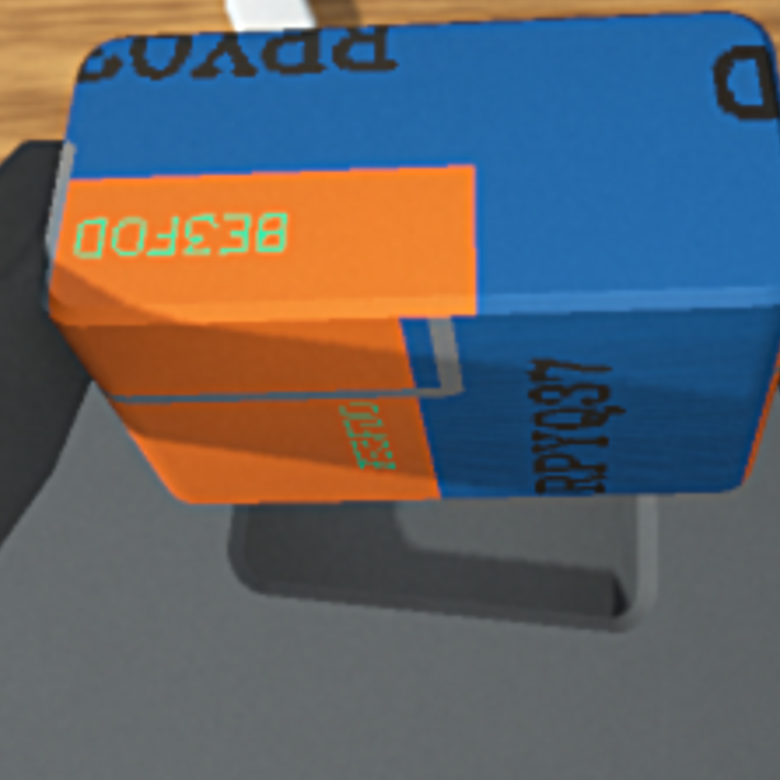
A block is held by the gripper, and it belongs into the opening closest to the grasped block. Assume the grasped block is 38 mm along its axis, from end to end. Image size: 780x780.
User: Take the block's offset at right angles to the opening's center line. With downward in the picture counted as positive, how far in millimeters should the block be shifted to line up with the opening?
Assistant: -2.8 mm
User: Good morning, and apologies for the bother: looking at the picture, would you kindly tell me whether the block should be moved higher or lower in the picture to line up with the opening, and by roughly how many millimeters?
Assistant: Higher, by 2.8 mm
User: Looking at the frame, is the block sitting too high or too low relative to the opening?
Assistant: Too low
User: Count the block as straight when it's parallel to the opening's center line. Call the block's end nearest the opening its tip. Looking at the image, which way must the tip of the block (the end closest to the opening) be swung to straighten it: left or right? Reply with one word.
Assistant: left
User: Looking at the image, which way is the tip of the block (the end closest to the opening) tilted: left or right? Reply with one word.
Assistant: right
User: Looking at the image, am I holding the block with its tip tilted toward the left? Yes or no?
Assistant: No
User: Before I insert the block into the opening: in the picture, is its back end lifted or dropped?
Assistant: Lifted
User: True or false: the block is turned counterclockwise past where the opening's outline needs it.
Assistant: True
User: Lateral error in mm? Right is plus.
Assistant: -9.4 mm
